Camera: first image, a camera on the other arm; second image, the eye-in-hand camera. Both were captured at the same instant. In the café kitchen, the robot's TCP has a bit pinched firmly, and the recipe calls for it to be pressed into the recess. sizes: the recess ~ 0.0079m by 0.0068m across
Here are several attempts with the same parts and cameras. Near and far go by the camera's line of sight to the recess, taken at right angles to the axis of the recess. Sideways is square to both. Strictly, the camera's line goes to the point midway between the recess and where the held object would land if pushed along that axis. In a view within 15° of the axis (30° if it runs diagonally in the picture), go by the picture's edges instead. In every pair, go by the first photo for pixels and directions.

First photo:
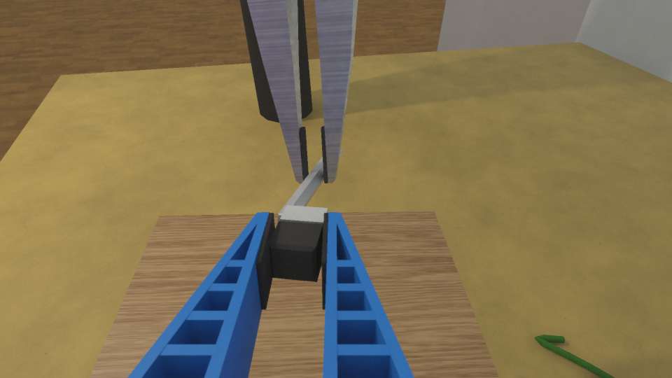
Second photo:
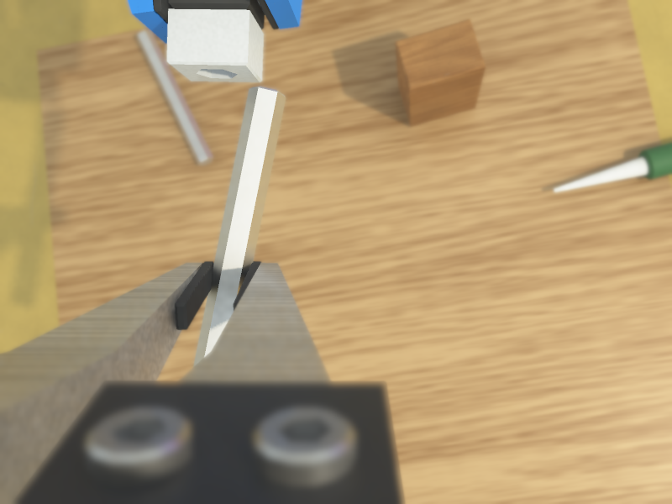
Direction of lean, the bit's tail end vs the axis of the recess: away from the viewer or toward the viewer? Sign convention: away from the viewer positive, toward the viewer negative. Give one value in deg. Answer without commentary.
-4.9
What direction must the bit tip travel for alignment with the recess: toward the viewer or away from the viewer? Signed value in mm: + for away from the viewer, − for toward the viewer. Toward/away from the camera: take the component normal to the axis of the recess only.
-5.3
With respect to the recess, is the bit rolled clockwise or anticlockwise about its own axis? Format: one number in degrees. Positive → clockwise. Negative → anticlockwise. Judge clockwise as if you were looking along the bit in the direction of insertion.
11.8
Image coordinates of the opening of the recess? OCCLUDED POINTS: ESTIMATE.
(307, 222)
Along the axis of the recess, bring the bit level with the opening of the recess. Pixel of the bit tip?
(282, 225)
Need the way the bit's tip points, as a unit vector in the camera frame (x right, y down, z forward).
[-0.29, 0.48, -0.83]

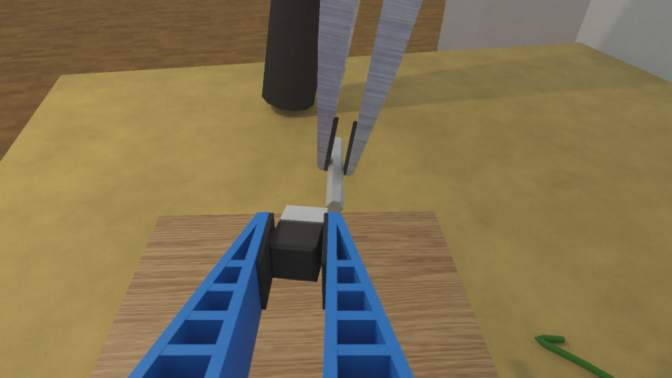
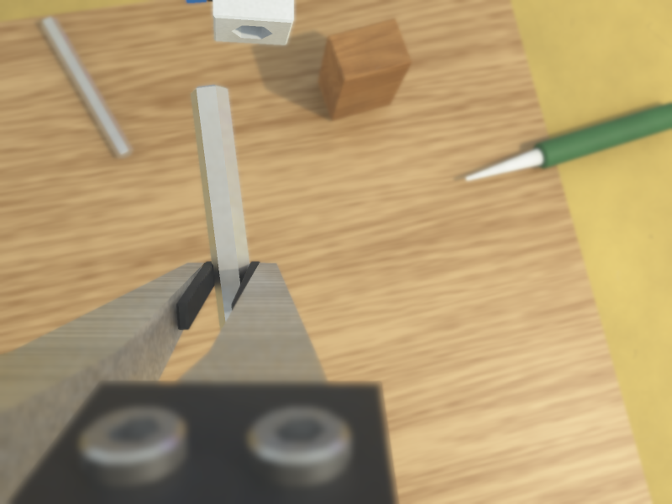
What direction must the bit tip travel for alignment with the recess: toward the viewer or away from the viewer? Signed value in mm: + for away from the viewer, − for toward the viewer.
2.3
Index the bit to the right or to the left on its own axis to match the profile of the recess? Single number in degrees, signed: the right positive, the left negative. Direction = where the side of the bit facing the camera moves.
-10.0
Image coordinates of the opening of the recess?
(307, 222)
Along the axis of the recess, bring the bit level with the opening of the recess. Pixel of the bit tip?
(330, 223)
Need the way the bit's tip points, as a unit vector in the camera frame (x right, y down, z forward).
[-0.01, 0.48, -0.88]
